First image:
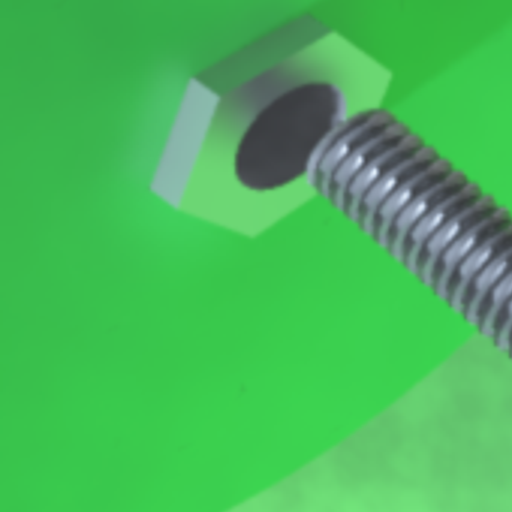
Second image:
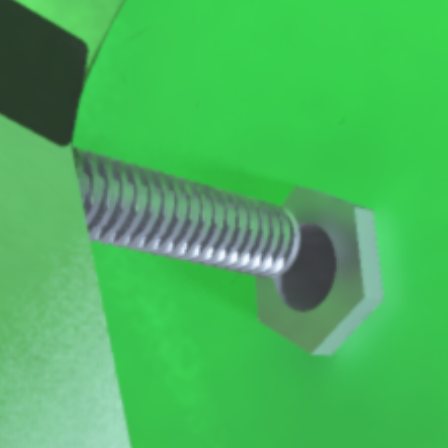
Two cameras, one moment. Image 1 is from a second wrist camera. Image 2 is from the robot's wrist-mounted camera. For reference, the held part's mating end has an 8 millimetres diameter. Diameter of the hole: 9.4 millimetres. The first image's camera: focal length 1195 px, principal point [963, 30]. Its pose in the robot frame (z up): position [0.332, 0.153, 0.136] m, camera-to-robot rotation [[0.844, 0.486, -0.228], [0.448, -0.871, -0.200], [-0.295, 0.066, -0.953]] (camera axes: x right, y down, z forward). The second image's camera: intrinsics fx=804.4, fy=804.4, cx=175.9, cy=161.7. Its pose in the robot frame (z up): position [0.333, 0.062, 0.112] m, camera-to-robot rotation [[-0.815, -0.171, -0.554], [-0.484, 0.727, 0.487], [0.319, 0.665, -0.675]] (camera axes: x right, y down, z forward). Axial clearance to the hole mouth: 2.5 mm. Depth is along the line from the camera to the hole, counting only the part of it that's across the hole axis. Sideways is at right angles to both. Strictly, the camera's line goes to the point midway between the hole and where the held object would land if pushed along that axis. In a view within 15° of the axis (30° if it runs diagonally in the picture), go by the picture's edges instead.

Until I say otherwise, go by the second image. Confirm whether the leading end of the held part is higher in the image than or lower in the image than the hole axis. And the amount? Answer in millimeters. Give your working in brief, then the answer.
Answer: Tip at [274, 242], hole at [303, 266]
Gap along the axis ≈ 2.5 mm
Pushed straight in, it lands at [291, 244]
Its miss has a component of 19.9 px toward the top of the picture
Scale that way ≈ 9.37 px/mm
Offset = 19.9 / 9.37 = 2.1 mm
Final answer: Higher, 2.1 mm
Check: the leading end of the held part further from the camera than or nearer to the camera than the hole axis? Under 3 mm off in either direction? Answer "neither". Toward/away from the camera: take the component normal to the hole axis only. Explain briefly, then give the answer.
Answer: The second image: tip at [274, 242], hole at [303, 266]
The first image: tip at [349, 146], hole at [292, 136]
Let g be the gap along the axis, d the offset away from the second image's camera, and s the offset downward in the second image
s ≈ -2.1 mm
In the second image it looks 3.4 mm out along the axis: 0.72 g + 0.69 d + 0.01 s = 3.4
In the first image it looks -1.8 mm across the axis (down is positive): -0.97 d - 0.24 s = -1.8
Solving: g = 2.5 mm, d = 2.4 mm
Final answer: neither
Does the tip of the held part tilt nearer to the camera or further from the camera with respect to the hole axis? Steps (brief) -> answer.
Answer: If it were straight, the held part would be seen about 49° from end-on
It's seen about 45° from end-on
Its rear end leans 49 - 45 = 4° nearer to the camera, so its tip points further from the camera
Final answer: Further
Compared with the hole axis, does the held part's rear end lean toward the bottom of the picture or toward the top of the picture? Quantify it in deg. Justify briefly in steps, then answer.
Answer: Tip at [274, 242]
20 mm back along its center line: [123, 204]
If it were straight, that would be at [113, 217]
The difference has a component of 13.7 px toward the top of the picture
At about 10.83 px/mm, that's 13.7 / 10.83 = 1.3 mm
Its rear end leans asin(1.3 / 20) = 4° that way, so its tip points toward the bottom of the picture
Final answer: Up, 4°
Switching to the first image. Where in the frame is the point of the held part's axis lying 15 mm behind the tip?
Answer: [488, 264]
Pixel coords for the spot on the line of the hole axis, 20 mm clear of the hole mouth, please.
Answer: [493, 278]
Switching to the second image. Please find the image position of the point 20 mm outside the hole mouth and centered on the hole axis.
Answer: [145, 245]
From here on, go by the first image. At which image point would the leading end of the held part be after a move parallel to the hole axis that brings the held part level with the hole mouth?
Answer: [326, 130]
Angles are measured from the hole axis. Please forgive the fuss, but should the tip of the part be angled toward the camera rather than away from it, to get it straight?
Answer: No
